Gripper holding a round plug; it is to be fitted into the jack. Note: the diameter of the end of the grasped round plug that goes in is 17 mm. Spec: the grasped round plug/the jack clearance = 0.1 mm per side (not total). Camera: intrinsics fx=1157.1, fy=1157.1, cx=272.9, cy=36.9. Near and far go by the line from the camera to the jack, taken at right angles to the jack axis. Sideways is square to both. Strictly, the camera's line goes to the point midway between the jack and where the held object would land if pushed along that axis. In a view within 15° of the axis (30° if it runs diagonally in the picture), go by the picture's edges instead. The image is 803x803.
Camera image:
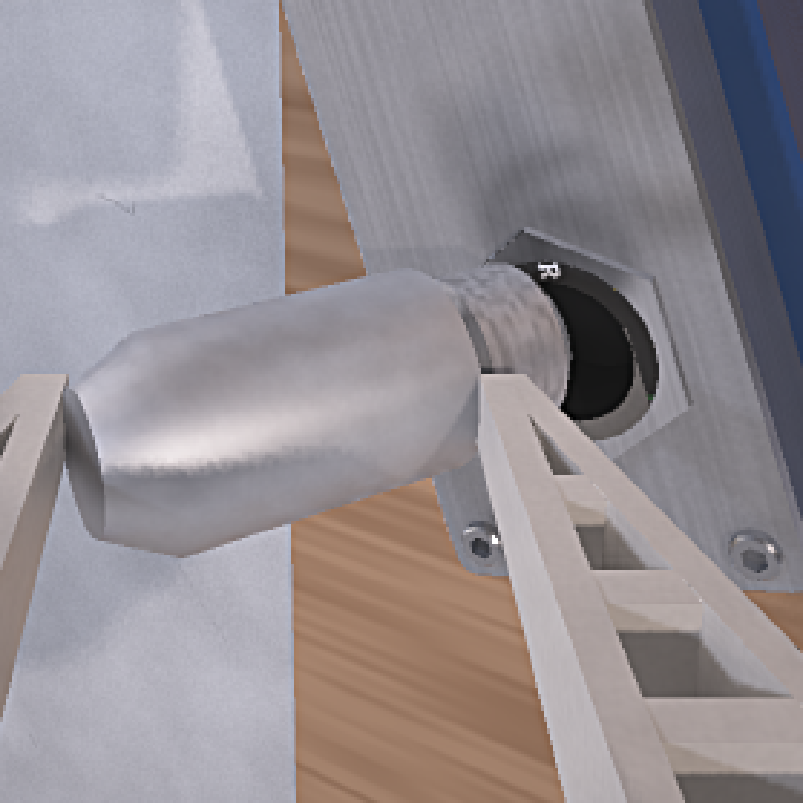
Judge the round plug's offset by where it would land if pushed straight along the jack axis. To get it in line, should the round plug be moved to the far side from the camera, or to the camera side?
To the far side from the camera, 5.3 mm.
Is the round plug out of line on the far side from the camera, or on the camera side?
On the camera side, 5.3 mm.
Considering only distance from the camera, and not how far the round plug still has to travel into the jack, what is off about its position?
It is too close to the camera
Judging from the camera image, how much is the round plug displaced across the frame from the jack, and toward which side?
3.2 mm toward the left
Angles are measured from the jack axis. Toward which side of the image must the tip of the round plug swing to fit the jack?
Left
